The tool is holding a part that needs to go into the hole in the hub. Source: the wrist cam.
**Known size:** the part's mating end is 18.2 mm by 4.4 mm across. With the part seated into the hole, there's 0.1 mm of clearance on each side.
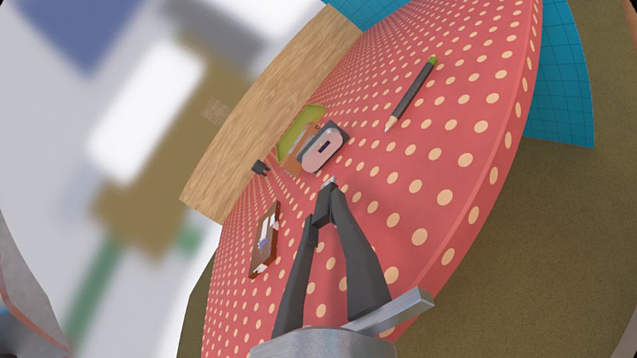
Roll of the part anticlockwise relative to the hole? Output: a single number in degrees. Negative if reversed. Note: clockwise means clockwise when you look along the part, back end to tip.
2
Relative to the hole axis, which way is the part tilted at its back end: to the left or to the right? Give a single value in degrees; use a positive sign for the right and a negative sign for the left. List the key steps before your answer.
Tip at (329, 181)
30 mm back along its center line: (324, 206)
If it were straight, that would be at (332, 202)
The difference has a component of 7.8 px to the left
At about 1.26 px/mm, that's 7.8 / 1.26 = 6.2 mm
Its back end leans asin(6.2 / 30) = 12° that way, so its tip points to the right
Answer: -12
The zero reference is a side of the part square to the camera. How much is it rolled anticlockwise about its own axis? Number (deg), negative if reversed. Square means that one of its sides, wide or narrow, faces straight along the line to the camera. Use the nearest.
-33
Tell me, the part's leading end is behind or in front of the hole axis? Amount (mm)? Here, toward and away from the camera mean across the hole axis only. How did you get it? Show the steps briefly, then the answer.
Tip at (329, 181), hole at (324, 146)
Gap along the axis ≈ 78.8 mm
Pushed straight in, it lands at (324, 146)
Its miss has a component of 0.0 px away from the viewer
Scale that way ≈ 0.76 px/mm
Offset = 0.0 / 0.76 = 0.0 mm
Answer: 0.0 mm
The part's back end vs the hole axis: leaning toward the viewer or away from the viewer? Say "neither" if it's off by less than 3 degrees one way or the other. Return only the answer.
Away
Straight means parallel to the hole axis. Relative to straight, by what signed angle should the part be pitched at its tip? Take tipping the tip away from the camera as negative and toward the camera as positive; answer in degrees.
-9°
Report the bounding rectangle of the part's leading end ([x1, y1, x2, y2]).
[321, 175, 337, 188]
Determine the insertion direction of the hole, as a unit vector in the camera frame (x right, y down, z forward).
[-0.03, -0.53, 0.84]
